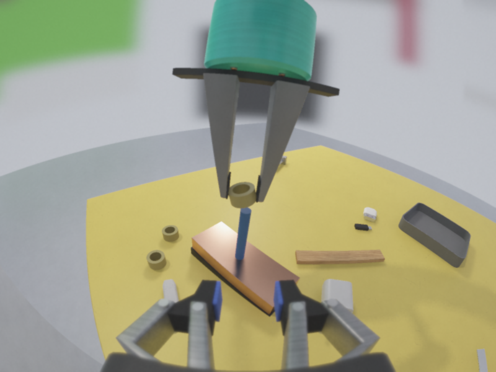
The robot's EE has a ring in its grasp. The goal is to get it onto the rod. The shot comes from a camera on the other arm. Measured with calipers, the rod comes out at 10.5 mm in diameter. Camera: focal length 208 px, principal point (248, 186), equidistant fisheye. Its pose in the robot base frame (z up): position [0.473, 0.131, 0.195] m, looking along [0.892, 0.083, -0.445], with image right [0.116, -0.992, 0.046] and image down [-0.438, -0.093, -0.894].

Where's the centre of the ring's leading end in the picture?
(243, 200)
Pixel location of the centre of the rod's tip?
(245, 210)
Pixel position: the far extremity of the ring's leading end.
(244, 193)
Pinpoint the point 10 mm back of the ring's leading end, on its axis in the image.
(241, 191)
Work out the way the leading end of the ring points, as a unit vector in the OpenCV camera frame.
[0.16, 0.85, 0.51]
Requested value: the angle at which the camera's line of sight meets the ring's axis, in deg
55.8°
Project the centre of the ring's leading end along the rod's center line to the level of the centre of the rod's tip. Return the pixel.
(242, 209)
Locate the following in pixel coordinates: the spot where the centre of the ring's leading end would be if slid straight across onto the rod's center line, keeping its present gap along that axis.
(247, 201)
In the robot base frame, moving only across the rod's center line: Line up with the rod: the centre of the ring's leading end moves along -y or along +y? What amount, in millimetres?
-y, 3 mm
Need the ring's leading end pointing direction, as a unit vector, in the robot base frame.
[0.10, -0.20, -0.97]
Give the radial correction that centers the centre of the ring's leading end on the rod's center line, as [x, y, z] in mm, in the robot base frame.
[0.2, -3.2, -0.2]
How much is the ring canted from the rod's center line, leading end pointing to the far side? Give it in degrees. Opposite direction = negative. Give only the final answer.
2.0
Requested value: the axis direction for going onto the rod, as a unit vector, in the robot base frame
[0.05, 0.08, -1.00]
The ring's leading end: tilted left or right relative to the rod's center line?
right
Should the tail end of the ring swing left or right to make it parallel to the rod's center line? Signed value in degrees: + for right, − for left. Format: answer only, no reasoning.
16.0
